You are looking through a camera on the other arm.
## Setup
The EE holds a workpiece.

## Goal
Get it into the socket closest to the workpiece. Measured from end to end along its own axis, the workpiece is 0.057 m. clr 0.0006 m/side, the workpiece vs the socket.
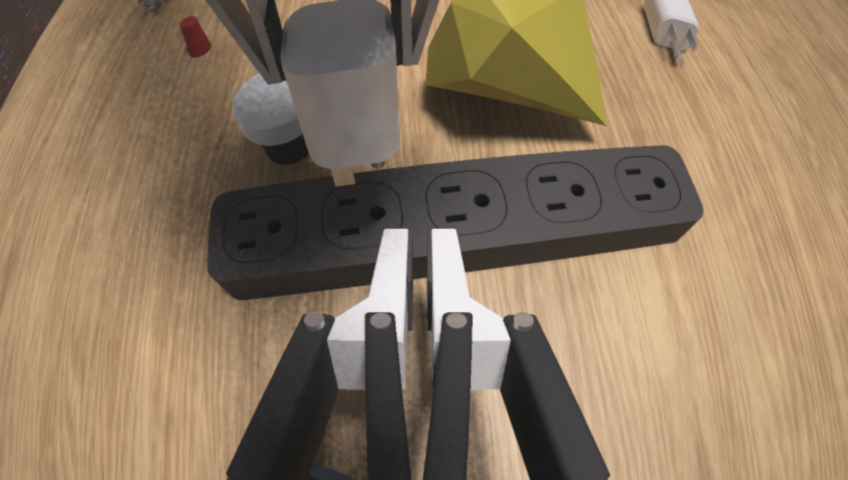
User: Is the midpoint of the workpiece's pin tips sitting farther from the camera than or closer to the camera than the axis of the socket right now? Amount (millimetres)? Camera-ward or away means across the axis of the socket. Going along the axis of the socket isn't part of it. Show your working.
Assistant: Lower end at x=359, y=165, socket at x=361, y=214
Gap along the axis ≈ 27.3 mm
Pushed straight in, it lands at x=367, y=207
Its miss has a component of 5.4 px farther from the camera
Scale that way ≈ 2.31 px/mm
Offset = 5.4 / 2.31 = 2.3 mm
Answer: farther, 2.3 mm

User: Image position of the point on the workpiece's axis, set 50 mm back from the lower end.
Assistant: x=339, y=48

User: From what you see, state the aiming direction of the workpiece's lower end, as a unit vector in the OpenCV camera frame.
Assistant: [-0.01, 0.42, 0.91]

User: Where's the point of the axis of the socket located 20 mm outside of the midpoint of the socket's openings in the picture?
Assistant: x=355, y=185

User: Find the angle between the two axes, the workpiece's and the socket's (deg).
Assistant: 0 degrees

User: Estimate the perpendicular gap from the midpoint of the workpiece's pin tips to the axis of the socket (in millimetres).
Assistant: 3.7 mm
